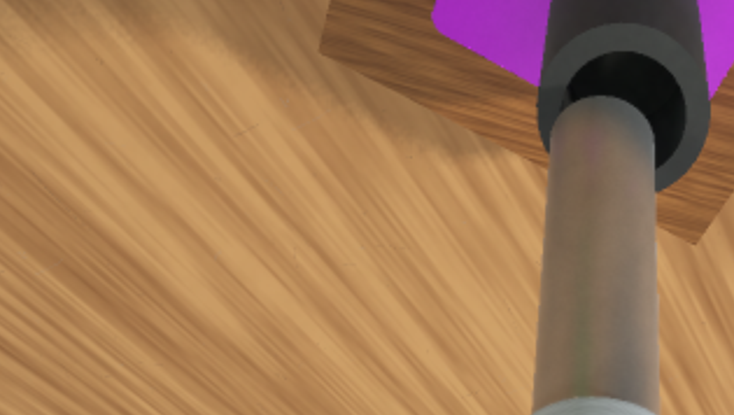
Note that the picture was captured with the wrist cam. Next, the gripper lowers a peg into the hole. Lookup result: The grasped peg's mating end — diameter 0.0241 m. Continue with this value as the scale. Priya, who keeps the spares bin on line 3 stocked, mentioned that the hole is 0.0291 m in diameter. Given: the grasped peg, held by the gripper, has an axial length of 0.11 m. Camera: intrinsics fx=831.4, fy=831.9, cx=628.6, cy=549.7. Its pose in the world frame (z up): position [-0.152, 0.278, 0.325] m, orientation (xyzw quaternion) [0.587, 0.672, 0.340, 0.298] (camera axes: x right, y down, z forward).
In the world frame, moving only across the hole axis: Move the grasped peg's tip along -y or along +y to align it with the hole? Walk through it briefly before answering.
Move right ≈ 4.8 mm, along [-0.10, 1.00, 0.00]
Move farther from the camera ≈ -4.3 mm, along [1.00, 0.10, 0.00]
y: 4.8 × 1.0 + -4.3 × 0.1 = 4.4 mm
So: +y

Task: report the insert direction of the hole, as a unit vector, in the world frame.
[0.00, 0.00, -1.00]

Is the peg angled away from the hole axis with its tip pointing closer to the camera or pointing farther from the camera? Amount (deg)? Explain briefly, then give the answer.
If it were straight, the peg would be seen about 28° from end-on
It's seen about 36° from end-on
Its back end leans 36 - 28 = 8° farther from the camera, so its tip points closer to the camera
So: 8 degrees closer

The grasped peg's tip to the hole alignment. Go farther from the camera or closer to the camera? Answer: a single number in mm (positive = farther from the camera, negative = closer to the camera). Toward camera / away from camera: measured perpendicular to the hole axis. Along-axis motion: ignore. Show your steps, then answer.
Tip at (602, 145), hole at (623, 118)
Gap along the axis ≈ 4.1 mm
Pushed straight in, it lands at (602, 136)
Its miss has a component of 18.5 px farther from the camera
Scale that way ≈ 4.29 px/mm
Offset = 18.5 / 4.29 = 4.3 mm
So: -4.3

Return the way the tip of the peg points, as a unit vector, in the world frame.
[-0.14, -0.02, -0.99]

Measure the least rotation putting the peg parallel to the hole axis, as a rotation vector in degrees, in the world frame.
[1, -8, 0]

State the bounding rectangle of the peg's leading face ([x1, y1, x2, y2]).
[550, 96, 653, 189]

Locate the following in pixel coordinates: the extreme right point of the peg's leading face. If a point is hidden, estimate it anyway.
(654, 147)

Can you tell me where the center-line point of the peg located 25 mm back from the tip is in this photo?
(600, 219)

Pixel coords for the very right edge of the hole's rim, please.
(686, 120)

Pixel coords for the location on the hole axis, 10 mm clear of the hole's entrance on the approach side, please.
(623, 140)

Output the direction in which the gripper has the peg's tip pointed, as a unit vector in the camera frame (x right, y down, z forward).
[0.00, -0.88, 0.47]
